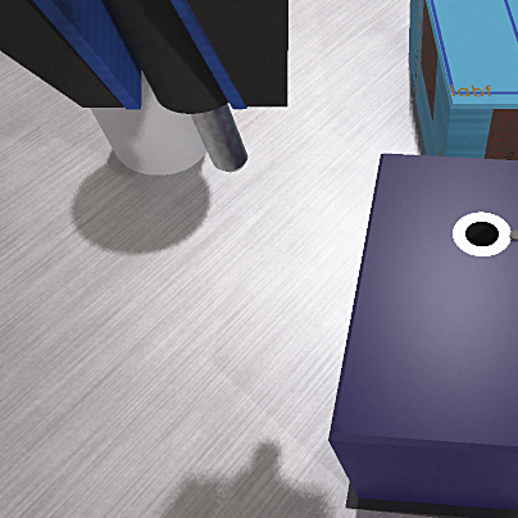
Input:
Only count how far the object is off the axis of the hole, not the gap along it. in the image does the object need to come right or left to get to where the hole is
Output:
right
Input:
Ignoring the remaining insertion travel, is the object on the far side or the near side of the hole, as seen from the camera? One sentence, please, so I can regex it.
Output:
It is on the far side.
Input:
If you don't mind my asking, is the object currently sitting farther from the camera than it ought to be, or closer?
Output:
farther
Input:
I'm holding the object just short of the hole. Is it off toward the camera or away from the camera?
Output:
It's off away from the camera.
